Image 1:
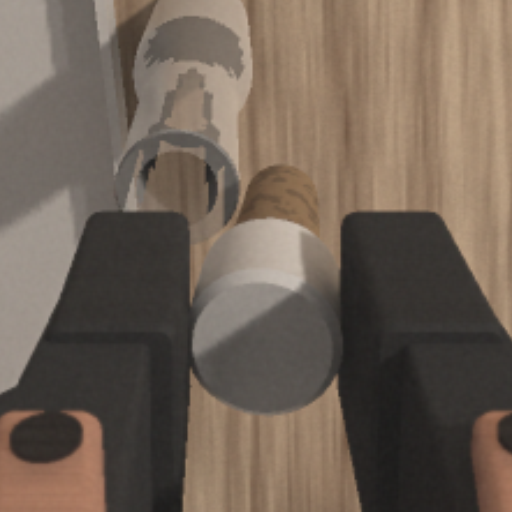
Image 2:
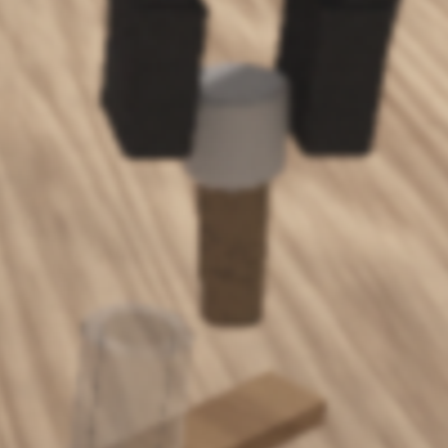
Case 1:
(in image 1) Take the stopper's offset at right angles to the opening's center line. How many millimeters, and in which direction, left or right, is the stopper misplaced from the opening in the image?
14.5 mm, right

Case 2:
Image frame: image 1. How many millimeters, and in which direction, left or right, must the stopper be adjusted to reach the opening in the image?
14.5 mm, left

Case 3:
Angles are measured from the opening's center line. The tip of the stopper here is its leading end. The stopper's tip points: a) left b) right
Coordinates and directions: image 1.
b
